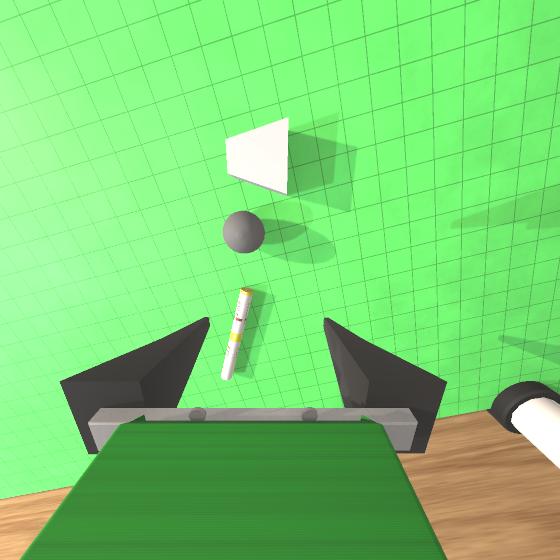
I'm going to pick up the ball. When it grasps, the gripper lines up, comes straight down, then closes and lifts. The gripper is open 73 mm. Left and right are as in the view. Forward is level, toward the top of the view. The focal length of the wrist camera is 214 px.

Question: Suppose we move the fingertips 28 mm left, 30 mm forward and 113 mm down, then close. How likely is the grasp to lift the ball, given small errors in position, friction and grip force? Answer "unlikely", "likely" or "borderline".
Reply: borderline

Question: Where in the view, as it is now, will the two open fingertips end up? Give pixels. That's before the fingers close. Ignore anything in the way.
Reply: [212, 245] and [279, 246]

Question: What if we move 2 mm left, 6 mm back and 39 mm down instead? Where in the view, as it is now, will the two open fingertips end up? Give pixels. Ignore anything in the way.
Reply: [221, 304] and [310, 305]

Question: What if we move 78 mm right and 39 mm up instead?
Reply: [351, 363] and [506, 363]
